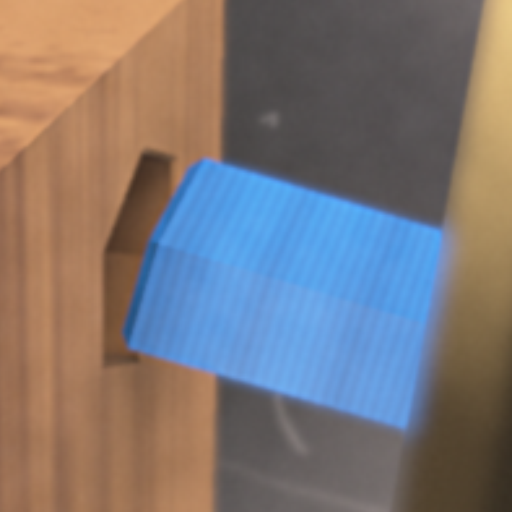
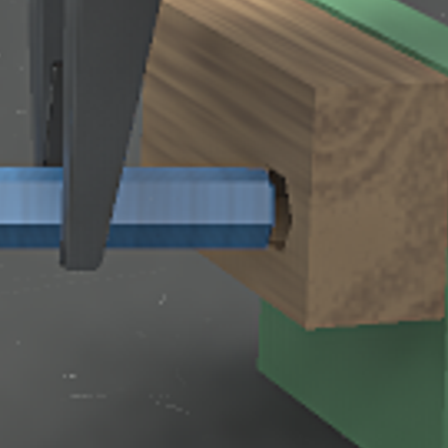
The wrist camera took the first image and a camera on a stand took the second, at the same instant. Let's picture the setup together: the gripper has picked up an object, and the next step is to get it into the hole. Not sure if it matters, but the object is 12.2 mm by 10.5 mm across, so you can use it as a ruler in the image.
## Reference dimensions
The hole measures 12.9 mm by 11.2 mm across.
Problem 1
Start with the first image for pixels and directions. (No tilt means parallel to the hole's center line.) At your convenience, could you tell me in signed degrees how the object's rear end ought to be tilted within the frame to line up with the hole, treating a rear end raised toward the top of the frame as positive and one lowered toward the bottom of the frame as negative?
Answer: +11°

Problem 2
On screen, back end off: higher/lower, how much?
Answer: Lower, 11°

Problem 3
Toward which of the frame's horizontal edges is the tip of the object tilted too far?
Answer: Toward the top edge

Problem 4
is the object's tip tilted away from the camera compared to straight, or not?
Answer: no
